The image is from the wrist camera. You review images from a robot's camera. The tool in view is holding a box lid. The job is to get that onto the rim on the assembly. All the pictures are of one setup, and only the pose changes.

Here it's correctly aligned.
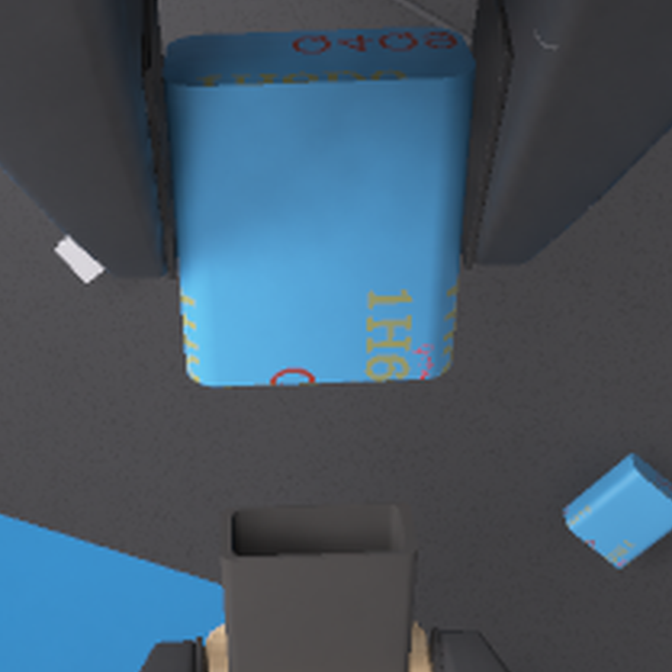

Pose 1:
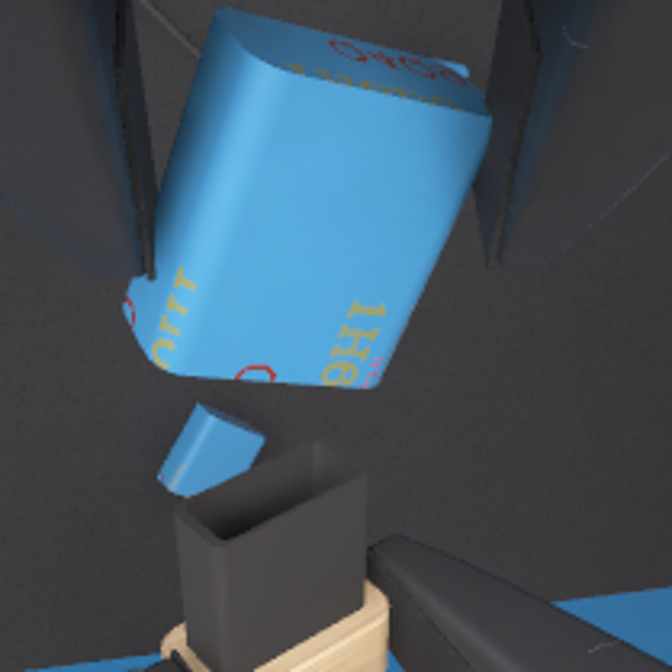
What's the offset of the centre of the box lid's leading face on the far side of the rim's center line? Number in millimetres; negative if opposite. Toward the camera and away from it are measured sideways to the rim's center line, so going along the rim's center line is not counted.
-3
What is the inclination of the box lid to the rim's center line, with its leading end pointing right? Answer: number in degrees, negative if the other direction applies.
-21
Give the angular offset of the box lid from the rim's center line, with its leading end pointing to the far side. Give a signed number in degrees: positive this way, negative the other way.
-2
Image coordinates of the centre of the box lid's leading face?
x=254, y=345
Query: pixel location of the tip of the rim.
x=273, y=488
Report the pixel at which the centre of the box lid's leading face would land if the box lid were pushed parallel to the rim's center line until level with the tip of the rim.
x=260, y=503

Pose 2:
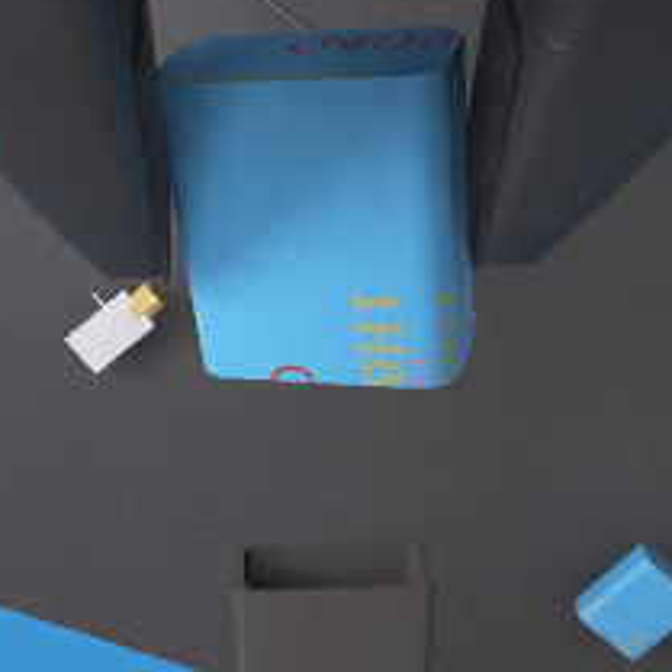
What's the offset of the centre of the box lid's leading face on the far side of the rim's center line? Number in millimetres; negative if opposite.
2
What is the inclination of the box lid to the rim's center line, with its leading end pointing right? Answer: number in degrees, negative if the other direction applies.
6
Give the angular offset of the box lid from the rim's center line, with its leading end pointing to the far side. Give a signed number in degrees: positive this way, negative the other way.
4
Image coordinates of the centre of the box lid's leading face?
x=338, y=350
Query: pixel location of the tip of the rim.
x=332, y=565
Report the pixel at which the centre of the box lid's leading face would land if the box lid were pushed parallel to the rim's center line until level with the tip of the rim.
x=337, y=556

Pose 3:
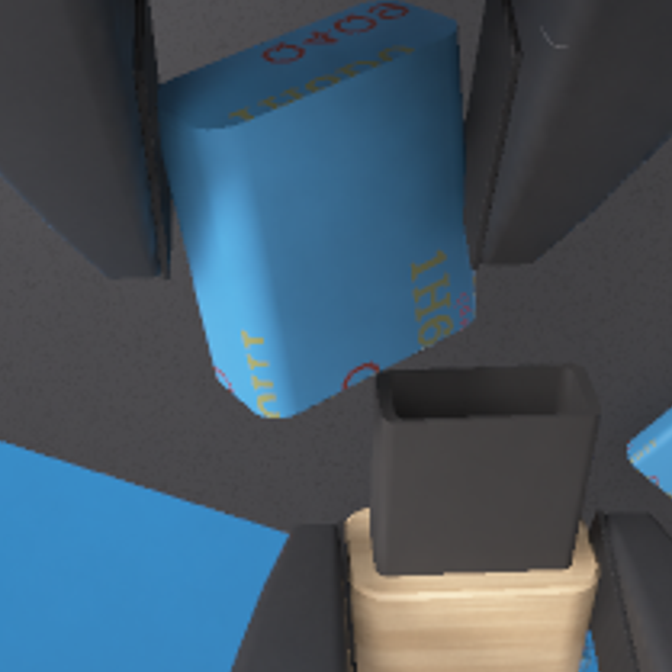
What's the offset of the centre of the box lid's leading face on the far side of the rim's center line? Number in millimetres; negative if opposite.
0
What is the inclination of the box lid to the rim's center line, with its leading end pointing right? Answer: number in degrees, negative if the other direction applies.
8
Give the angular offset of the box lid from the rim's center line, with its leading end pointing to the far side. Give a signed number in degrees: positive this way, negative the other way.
2
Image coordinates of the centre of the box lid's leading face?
x=346, y=343
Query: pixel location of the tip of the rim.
x=486, y=392
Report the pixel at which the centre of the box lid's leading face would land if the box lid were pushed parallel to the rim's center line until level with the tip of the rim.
x=345, y=384

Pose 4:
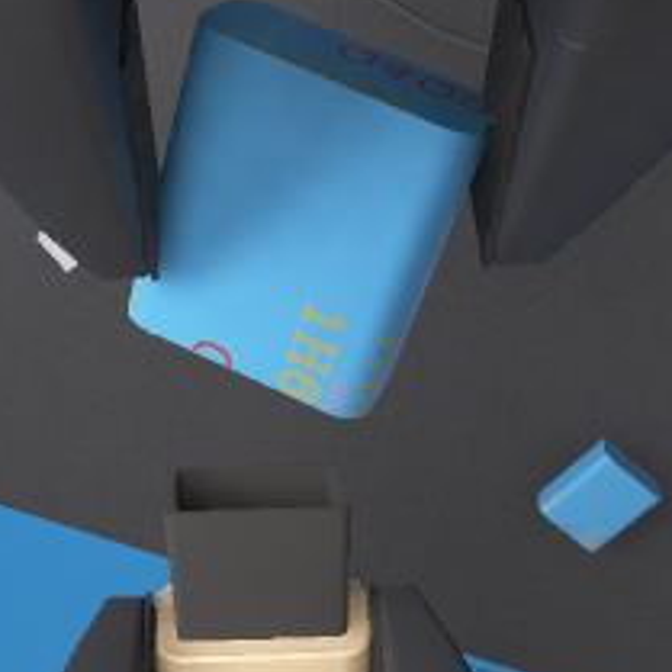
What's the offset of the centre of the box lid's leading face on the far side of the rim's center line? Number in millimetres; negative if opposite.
-10
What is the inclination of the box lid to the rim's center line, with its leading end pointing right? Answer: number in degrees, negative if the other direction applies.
-18
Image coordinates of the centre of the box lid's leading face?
x=259, y=345
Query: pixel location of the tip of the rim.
x=256, y=487
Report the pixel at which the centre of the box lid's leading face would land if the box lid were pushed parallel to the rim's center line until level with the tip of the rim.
x=266, y=535

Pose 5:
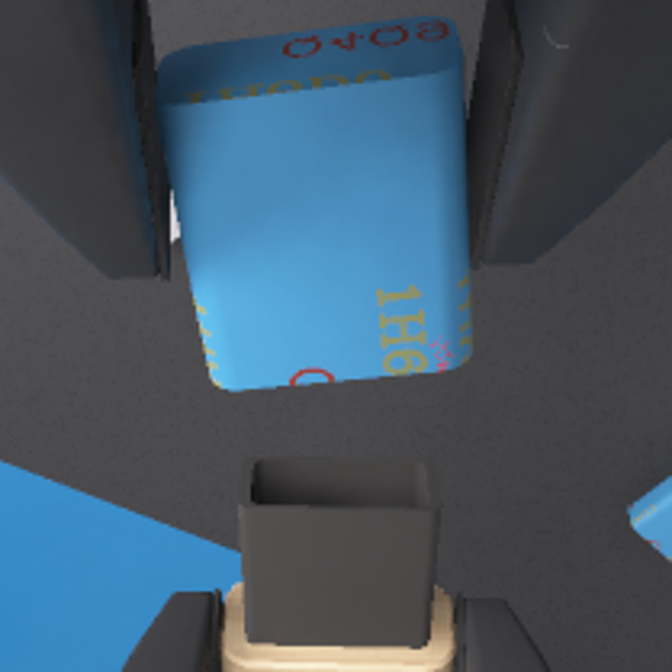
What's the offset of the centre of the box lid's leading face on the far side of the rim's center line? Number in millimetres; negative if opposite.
0
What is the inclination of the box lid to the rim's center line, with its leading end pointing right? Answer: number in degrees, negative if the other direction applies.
6
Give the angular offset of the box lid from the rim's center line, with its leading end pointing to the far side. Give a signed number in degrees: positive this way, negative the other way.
3
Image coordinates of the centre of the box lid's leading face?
x=339, y=344
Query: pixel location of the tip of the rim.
x=339, y=482
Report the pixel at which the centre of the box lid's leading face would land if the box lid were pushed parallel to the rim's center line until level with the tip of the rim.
x=337, y=483

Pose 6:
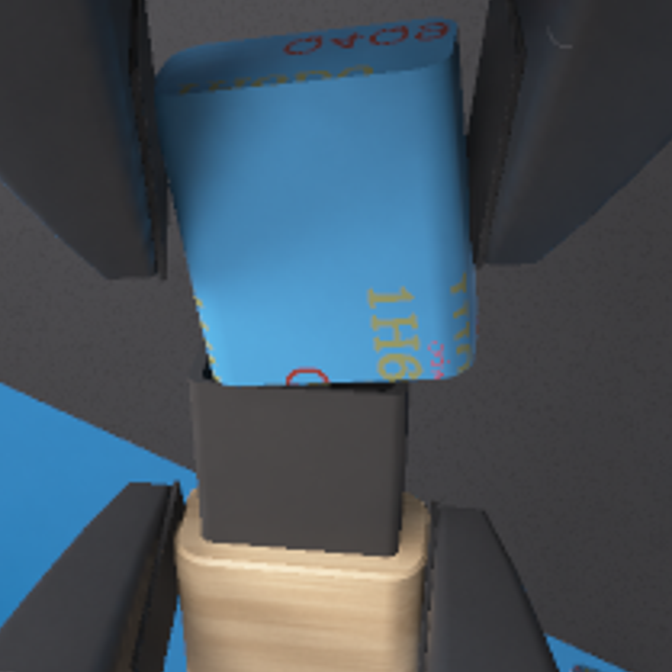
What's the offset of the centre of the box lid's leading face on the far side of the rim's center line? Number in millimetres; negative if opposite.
0
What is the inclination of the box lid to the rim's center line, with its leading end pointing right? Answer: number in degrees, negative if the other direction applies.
8
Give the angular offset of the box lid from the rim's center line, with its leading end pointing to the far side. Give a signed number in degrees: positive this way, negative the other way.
-1
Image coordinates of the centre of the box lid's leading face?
x=345, y=348
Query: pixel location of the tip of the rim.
x=301, y=363
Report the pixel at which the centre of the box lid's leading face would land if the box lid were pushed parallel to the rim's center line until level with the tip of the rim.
x=345, y=365

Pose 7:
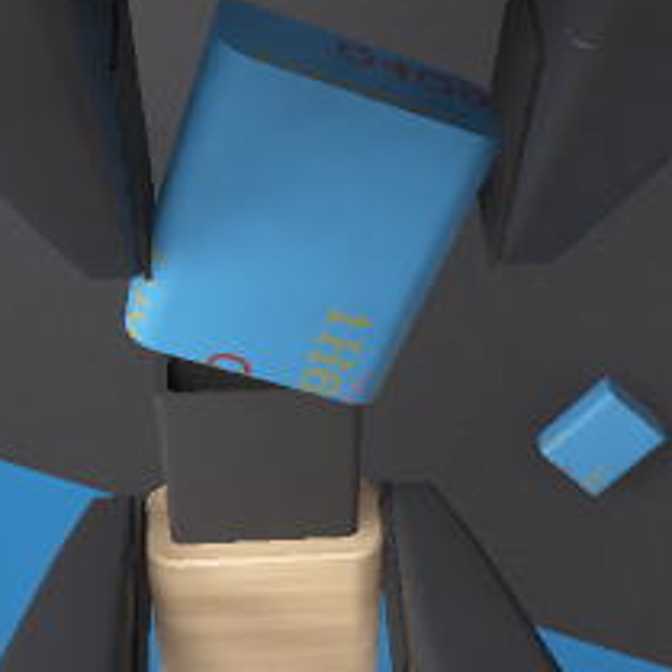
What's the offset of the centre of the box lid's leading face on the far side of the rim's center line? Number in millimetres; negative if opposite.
-6
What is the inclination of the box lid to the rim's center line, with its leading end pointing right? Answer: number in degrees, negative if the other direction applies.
-21
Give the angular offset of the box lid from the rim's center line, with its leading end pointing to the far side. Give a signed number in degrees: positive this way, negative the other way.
1
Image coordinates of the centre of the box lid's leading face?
x=252, y=340
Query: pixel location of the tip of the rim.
x=257, y=367
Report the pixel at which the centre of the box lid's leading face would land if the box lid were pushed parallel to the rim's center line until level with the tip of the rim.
x=255, y=397
